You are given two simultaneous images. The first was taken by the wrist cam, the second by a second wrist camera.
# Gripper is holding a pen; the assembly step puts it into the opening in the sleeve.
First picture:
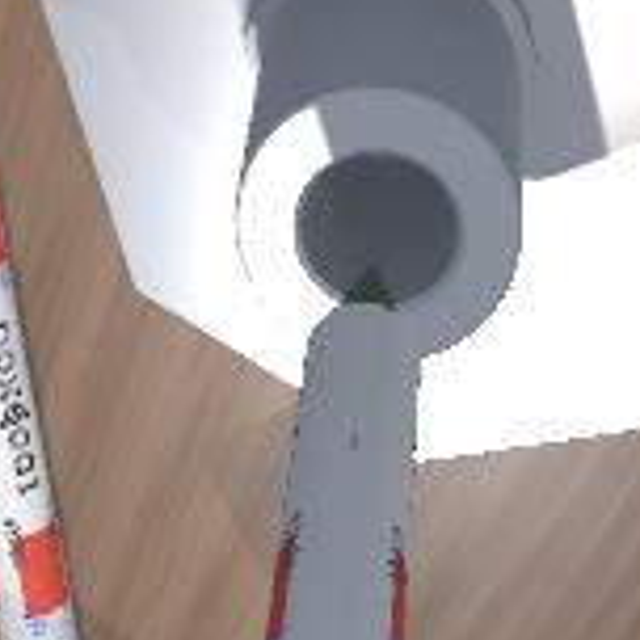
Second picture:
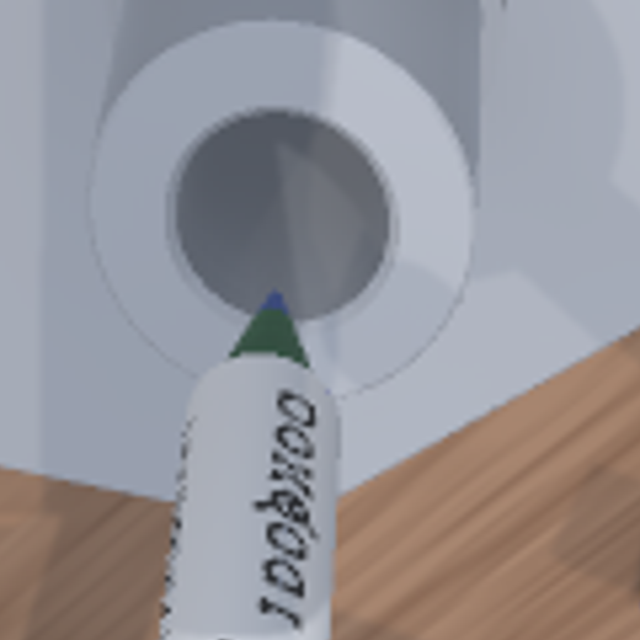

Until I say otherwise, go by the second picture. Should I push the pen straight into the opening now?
Yes. It's lined up and straight, so guide it straight in.
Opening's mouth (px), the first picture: [378, 235]
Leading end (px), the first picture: [372, 269]
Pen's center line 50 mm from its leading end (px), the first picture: [341, 572]
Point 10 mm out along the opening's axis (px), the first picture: [375, 284]
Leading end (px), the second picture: [275, 298]
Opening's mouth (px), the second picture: [281, 226]
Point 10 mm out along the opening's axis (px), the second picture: [274, 298]
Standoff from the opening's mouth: 8.5 mm
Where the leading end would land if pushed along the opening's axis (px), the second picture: [282, 237]
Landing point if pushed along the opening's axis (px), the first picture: [375, 227]
